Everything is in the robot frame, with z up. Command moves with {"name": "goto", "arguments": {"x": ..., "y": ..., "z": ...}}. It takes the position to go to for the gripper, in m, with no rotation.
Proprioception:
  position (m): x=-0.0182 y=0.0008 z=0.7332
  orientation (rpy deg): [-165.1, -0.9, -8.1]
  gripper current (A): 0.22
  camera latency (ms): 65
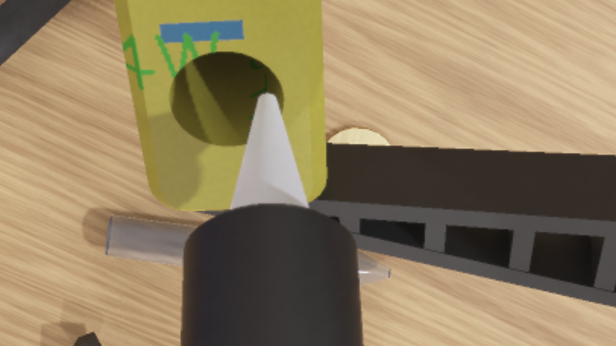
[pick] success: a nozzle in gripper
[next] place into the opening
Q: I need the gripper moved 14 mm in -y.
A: {"name": "goto", "arguments": {"x": -0.0182, "y": -0.0132, "z": 0.7332}}
